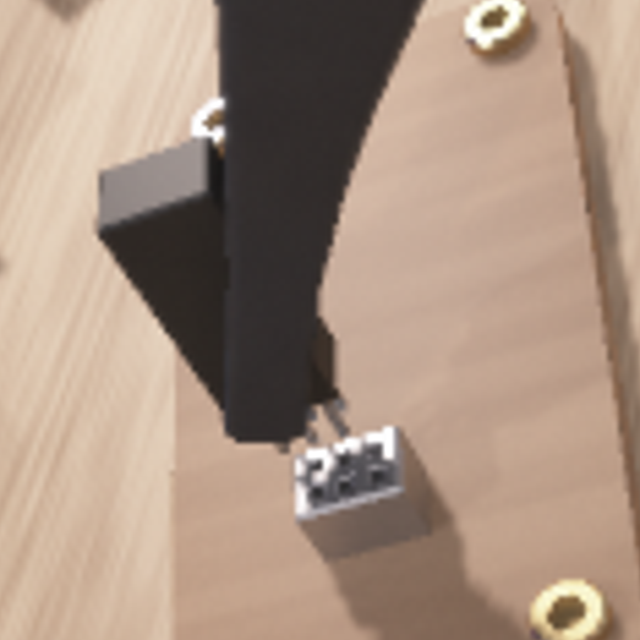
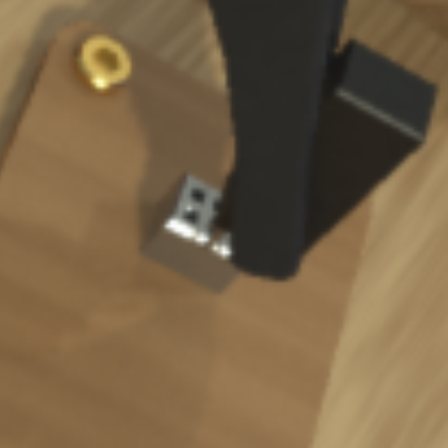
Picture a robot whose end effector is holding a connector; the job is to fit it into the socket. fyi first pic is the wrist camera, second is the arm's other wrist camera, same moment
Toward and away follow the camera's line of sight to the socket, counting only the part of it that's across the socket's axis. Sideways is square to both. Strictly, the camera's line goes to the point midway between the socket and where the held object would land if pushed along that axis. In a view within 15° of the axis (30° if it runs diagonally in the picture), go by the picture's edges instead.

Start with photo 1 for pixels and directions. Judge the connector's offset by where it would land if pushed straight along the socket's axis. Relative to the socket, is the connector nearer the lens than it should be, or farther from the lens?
Farther
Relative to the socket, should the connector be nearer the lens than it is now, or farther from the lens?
Nearer
